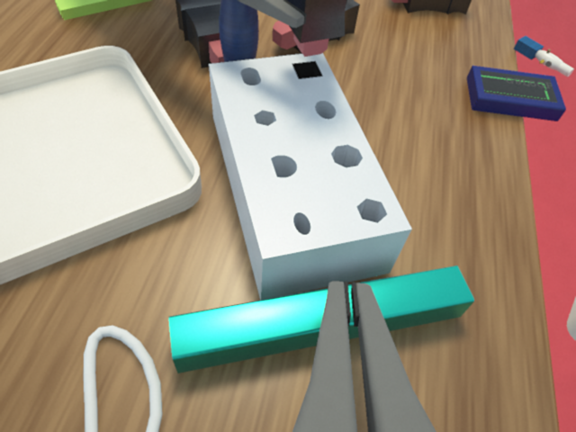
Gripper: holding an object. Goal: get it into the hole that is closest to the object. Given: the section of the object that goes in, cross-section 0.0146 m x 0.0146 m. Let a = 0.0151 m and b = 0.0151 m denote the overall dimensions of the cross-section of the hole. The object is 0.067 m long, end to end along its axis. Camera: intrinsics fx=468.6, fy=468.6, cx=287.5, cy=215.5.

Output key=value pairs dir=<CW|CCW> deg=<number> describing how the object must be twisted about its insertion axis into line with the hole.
dir=CW deg=6
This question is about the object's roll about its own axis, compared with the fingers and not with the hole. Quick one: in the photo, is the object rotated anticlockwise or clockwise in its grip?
It's rotated clockwise in its grip.
